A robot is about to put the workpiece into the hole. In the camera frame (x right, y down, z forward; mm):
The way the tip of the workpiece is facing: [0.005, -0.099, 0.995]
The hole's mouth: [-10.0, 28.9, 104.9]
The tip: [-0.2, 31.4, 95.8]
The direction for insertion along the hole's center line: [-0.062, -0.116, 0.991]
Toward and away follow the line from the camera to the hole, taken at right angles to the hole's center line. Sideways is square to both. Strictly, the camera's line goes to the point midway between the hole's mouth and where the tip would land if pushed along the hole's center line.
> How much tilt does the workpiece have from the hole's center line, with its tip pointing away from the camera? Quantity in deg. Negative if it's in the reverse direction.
1

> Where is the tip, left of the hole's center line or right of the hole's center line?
right

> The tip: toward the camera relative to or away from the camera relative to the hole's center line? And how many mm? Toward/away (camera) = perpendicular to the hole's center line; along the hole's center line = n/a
away, 1.6 mm

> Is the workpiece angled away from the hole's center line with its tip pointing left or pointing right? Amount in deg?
right, 4°
